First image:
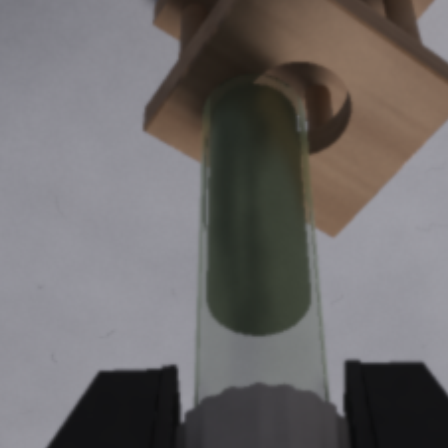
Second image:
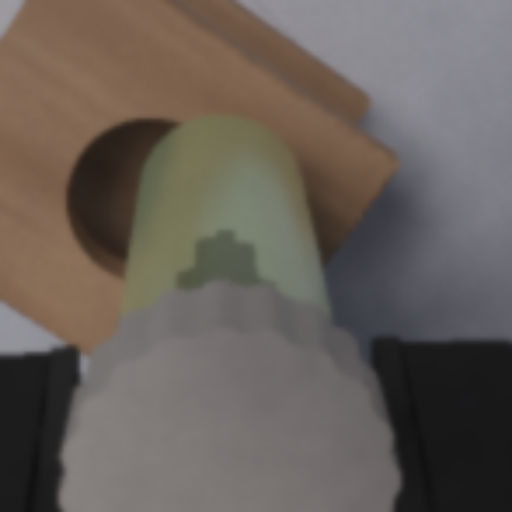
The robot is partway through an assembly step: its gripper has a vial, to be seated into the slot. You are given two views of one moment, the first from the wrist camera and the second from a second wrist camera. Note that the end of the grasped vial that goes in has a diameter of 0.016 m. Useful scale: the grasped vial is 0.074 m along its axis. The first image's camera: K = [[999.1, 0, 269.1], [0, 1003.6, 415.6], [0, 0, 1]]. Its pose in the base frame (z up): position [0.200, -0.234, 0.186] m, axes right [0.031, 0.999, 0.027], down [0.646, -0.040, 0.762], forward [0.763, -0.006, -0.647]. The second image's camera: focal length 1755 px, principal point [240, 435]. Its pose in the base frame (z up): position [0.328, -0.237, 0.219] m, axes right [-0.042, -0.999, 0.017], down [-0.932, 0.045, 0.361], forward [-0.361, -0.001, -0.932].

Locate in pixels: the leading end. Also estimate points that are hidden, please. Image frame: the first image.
[253, 116]
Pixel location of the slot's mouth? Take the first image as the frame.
[297, 111]
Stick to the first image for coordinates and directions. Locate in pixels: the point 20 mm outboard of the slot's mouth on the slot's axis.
[304, 190]
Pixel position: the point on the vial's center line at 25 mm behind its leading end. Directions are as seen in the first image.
[256, 219]
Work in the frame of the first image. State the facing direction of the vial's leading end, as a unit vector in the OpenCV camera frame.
[-0.03, -0.76, 0.65]
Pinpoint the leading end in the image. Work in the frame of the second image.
[221, 194]
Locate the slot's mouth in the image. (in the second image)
[151, 202]
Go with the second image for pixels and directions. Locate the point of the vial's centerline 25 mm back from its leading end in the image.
[223, 263]
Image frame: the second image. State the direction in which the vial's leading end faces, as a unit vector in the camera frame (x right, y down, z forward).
[-0.02, -0.36, 0.93]
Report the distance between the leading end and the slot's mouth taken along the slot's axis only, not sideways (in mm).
0.2
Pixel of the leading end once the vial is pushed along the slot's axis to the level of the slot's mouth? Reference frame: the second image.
[221, 193]
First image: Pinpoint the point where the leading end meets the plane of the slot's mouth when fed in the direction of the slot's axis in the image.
[253, 116]
